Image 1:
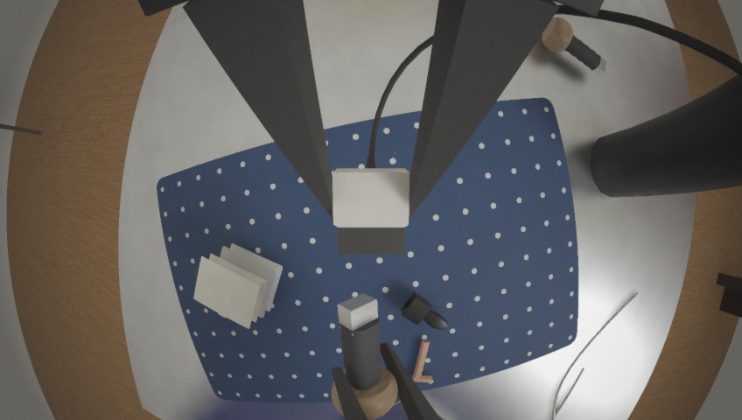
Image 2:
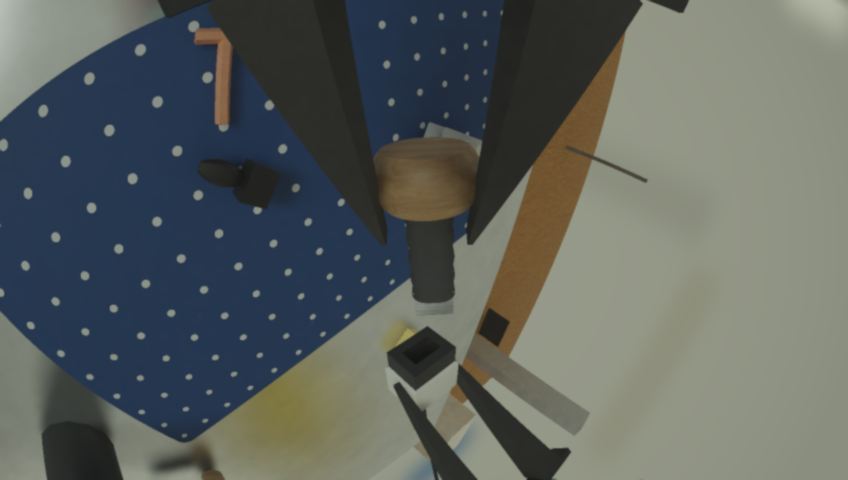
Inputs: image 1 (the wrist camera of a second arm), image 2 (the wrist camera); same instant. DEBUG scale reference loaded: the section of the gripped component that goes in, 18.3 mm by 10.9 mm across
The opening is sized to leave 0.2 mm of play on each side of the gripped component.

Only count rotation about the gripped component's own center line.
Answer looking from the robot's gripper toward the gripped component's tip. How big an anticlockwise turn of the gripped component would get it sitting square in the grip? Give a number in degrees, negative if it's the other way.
0
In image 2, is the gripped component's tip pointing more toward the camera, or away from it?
Away
